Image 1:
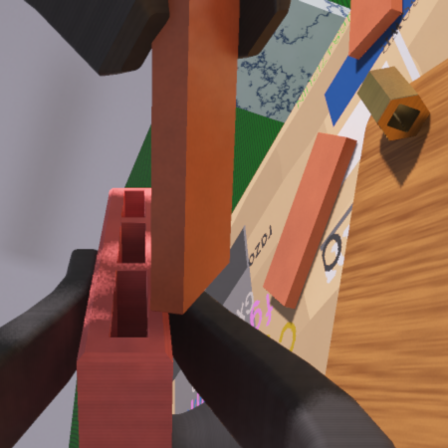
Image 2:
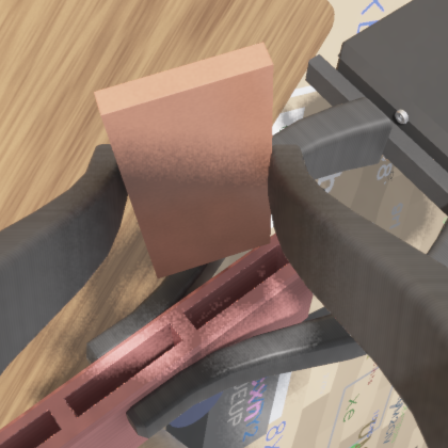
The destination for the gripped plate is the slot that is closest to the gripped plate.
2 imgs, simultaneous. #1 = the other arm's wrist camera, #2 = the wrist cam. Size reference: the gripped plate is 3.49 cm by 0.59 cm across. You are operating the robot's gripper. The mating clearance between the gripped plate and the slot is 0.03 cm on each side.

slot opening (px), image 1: (130, 299)
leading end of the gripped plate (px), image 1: (194, 284)
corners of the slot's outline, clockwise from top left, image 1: (116, 270), (146, 270), (148, 337), (110, 337)
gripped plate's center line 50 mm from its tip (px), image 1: (201, 7)
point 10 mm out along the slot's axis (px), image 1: (130, 250)
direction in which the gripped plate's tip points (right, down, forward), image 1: [0.00, 0.95, 0.30]
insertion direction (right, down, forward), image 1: [0.00, 0.94, 0.34]
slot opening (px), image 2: (238, 285)
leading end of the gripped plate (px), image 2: (211, 252)
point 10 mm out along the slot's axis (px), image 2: (239, 272)
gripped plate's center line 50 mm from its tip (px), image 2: (198, 169)
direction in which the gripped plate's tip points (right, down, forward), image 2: [0.07, 0.46, 0.89]
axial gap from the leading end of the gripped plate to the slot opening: 2.8 mm
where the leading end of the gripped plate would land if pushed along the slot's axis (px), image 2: (211, 256)
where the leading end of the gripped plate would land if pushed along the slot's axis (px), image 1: (193, 298)
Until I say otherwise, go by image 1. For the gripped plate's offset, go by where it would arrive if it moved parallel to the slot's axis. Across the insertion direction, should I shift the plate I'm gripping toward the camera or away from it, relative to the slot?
I should shift it toward the camera.
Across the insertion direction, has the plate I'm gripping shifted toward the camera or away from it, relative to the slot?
It has shifted away from the camera.
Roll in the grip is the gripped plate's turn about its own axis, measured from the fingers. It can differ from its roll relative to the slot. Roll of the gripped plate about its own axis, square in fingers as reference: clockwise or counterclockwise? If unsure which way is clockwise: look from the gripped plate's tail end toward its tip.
counterclockwise
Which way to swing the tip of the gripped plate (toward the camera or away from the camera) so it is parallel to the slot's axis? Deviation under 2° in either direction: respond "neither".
away
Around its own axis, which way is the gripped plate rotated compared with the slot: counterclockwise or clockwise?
clockwise
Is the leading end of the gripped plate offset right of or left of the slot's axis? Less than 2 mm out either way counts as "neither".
right
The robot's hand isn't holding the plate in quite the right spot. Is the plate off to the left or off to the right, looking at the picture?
It's off to the right.
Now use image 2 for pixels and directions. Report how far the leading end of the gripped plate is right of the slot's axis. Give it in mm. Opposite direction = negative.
-7.8
